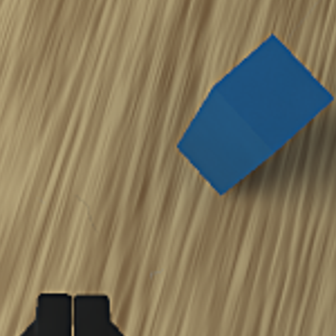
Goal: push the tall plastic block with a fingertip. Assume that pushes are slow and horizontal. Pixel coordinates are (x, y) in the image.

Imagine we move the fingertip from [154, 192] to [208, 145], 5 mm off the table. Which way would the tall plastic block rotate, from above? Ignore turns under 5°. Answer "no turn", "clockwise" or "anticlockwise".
clockwise
